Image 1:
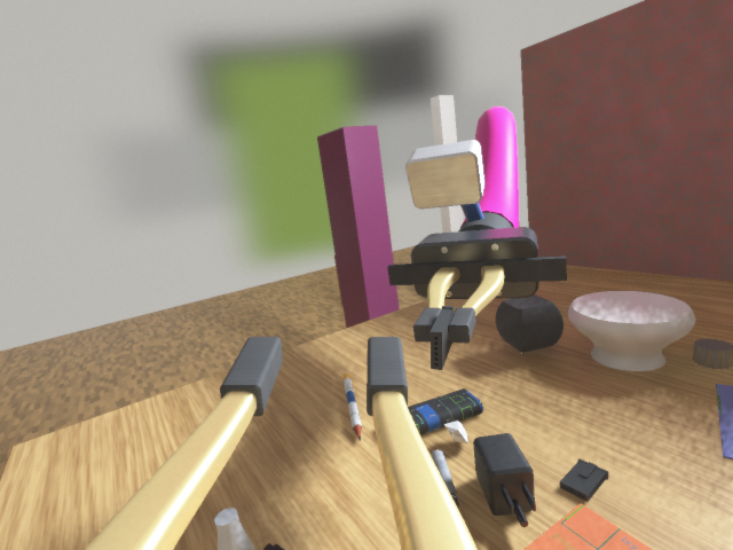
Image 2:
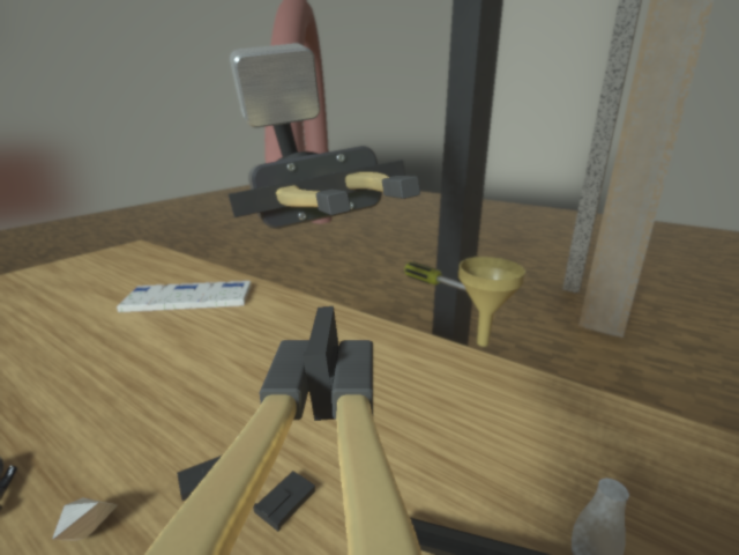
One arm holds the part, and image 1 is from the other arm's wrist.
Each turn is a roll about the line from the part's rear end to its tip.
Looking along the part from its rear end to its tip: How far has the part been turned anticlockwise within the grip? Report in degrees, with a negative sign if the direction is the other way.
+5
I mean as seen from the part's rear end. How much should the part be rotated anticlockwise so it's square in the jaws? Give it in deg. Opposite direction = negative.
-5
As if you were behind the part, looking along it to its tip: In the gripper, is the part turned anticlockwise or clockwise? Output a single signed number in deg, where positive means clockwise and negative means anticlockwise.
-5
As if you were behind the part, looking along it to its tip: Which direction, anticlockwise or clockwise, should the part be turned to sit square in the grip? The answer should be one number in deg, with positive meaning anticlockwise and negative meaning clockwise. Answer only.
-5
